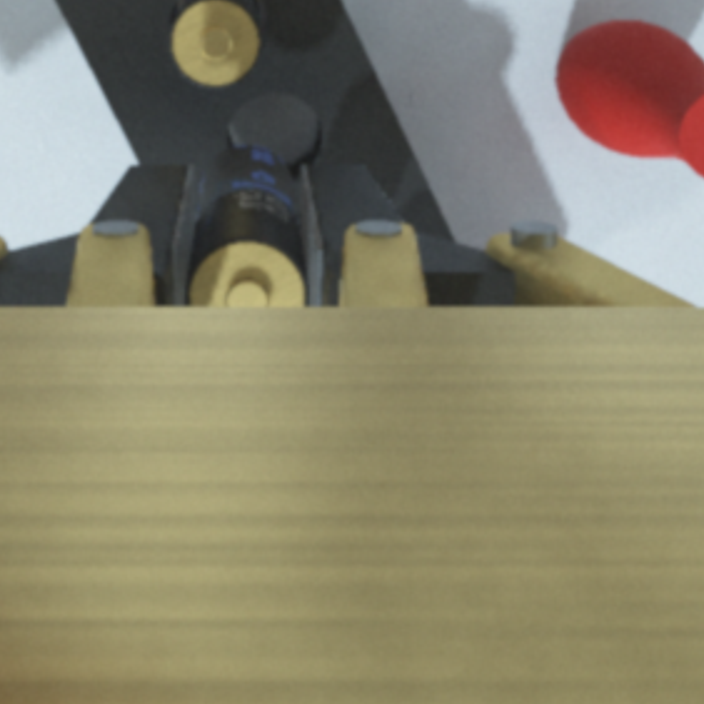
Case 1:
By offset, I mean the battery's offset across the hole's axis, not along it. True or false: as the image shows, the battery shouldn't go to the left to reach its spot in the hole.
True
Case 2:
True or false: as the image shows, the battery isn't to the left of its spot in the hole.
False
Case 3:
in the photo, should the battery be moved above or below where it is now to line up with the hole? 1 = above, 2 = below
1
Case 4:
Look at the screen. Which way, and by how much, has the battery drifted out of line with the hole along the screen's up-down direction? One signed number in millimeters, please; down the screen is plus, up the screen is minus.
+3.0 mm
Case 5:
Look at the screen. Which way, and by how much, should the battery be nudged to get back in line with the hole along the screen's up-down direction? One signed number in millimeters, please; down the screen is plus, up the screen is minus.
-3.0 mm
